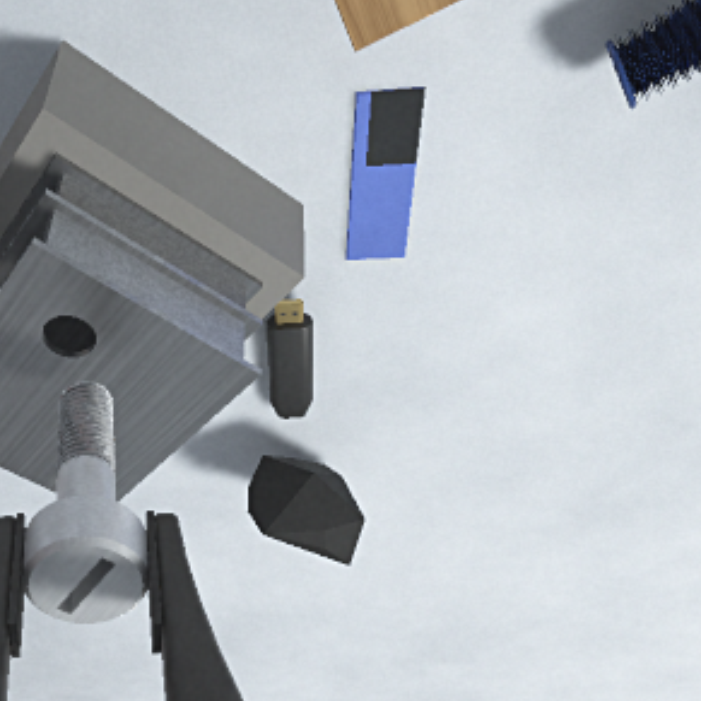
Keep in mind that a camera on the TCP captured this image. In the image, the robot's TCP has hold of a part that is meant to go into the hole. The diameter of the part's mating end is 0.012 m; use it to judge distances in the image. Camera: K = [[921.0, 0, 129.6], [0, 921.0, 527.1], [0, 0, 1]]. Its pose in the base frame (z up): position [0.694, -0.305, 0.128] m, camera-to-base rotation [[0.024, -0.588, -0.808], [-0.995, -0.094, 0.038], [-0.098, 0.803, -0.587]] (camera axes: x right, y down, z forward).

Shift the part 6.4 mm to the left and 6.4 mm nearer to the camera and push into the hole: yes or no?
No. Swing the part's tail end 5.5° to the left and 11.2° further from the camera, pivoting on its tip. Then make that move, and guide it straight in.

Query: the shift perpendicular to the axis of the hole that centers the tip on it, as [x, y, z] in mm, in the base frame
[7.3, 5.3, 0.0]

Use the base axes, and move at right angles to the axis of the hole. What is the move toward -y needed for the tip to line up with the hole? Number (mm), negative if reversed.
-5.3

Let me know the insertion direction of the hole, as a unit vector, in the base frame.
[0.00, 0.00, -1.00]

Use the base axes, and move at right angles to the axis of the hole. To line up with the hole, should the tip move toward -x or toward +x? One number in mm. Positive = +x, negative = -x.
7.3

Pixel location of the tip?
[86, 401]

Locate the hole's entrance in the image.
[69, 337]

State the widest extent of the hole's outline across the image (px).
56

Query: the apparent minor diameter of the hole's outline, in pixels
41

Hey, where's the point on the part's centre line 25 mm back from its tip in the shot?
[86, 475]

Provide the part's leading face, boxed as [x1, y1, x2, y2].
[60, 380, 112, 422]

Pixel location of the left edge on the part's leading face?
[60, 398]

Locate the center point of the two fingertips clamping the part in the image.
[86, 528]

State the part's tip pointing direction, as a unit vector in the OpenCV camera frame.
[-0.03, -0.69, 0.72]

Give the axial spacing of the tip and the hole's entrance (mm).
12.3

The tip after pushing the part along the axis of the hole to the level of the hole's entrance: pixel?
[93, 363]
